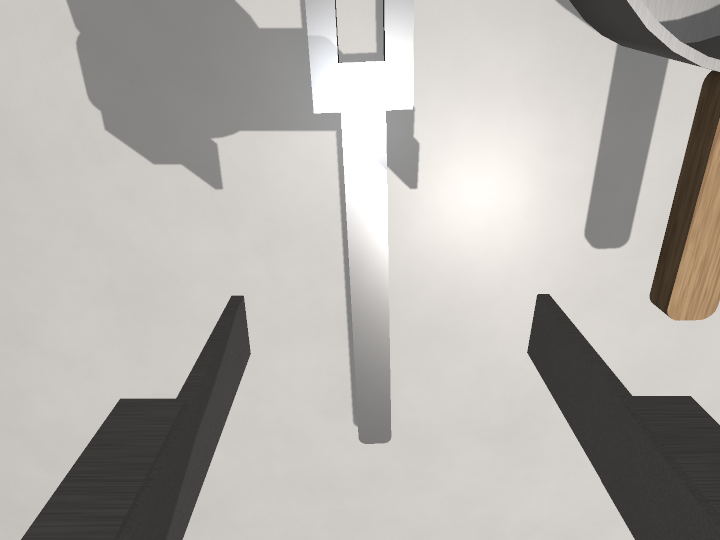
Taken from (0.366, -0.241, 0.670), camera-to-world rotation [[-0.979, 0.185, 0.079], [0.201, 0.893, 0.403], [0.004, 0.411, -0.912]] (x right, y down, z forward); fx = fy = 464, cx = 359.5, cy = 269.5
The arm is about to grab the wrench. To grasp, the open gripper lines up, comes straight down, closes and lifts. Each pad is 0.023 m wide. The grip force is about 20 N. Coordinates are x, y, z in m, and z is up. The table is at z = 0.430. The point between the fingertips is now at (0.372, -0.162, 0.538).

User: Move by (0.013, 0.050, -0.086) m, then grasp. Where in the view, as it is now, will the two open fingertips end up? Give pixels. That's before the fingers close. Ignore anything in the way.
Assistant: (286, 325) and (457, 325)

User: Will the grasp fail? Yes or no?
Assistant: Yes

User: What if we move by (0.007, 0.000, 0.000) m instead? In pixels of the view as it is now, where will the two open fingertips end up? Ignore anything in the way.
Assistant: (226, 328) and (508, 327)

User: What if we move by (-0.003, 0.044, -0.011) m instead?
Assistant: (295, 406) and (535, 404)

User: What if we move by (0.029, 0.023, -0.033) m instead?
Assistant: (215, 341) and (437, 340)

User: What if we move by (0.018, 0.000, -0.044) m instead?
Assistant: (228, 278) and (451, 277)

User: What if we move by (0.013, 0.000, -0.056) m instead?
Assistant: (247, 264) and (458, 263)

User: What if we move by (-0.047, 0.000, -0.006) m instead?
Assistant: (389, 290) and (668, 289)
